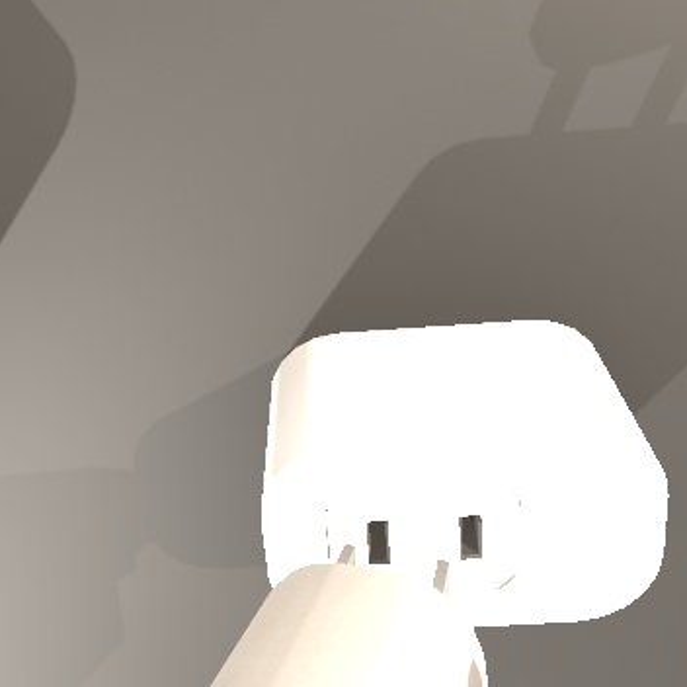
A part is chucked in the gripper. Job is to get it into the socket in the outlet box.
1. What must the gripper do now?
Tilt the part's back end 11° to the right and 28° further from the camera, pivoting on its leading end. Roll it 4° anticlockwise, as seen from its back end. Move the part 4 mm to the right and 2 mm nearer to the camera. Then push it straight in.
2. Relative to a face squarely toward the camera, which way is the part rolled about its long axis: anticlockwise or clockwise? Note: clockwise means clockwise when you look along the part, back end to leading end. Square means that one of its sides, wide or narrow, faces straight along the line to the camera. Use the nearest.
Anticlockwise
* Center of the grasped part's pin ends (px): (395, 576)
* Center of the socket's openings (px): (424, 540)
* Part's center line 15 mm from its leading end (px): (375, 637)
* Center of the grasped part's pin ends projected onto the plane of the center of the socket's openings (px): (393, 556)
